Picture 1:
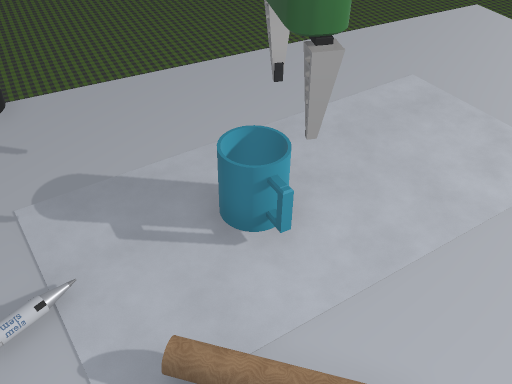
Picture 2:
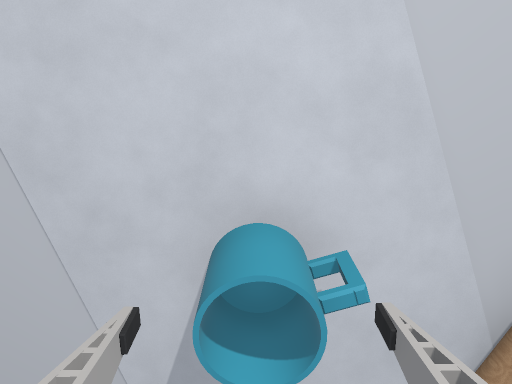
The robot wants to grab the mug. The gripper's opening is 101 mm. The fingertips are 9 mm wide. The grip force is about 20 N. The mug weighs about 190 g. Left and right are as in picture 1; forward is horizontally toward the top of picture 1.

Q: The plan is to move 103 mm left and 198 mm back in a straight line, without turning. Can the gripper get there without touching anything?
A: Yes
